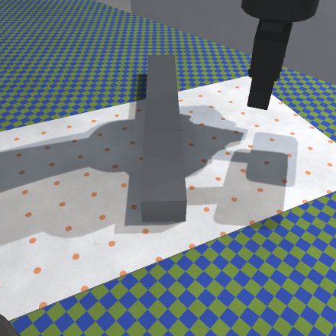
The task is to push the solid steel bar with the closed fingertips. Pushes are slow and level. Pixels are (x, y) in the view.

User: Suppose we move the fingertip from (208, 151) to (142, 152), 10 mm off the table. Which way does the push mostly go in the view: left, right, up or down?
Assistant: left

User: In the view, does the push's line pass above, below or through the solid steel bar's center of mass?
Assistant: Below it

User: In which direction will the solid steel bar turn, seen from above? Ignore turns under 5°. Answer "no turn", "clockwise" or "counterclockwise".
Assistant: clockwise
